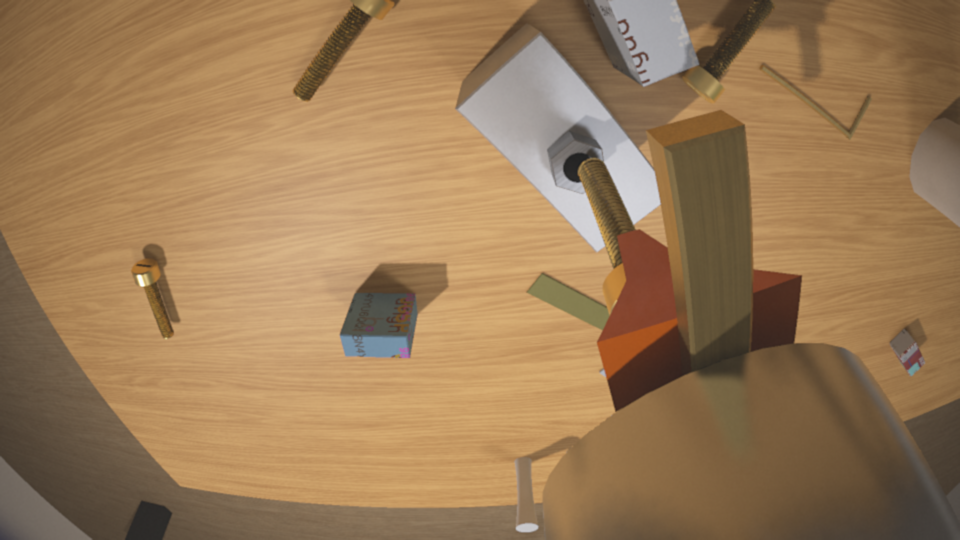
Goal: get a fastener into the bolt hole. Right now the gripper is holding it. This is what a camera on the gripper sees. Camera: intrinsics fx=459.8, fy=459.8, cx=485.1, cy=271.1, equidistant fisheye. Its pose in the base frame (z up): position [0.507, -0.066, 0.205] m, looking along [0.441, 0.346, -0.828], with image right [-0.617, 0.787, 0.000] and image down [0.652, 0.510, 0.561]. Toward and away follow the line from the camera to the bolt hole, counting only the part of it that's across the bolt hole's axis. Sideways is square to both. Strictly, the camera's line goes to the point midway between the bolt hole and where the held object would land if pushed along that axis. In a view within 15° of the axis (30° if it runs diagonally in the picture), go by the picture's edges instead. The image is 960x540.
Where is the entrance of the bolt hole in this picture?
(578, 167)
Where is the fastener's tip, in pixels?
(592, 169)
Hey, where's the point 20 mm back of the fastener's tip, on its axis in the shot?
(608, 208)
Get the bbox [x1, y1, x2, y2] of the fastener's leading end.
[578, 157, 605, 181]
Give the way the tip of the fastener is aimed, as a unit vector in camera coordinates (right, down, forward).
[-0.08, -0.74, 0.67]
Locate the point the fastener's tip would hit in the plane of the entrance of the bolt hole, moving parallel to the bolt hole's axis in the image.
(590, 166)
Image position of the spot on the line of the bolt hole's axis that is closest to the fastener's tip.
(580, 171)
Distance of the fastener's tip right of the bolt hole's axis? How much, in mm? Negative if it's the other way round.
3.6
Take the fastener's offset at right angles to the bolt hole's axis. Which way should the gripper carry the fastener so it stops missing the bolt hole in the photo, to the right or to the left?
It should carry it to the left.
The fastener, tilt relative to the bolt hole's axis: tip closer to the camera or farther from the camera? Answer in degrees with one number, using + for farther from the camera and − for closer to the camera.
-14.2
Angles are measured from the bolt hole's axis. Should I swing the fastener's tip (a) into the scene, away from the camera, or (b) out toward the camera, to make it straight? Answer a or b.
a
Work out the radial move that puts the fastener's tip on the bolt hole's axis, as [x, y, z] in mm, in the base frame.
[2.9, -2.5, 0.0]
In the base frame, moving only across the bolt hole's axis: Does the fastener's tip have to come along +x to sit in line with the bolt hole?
Yes
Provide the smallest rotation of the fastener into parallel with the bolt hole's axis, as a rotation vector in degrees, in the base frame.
[12, -8, 0]
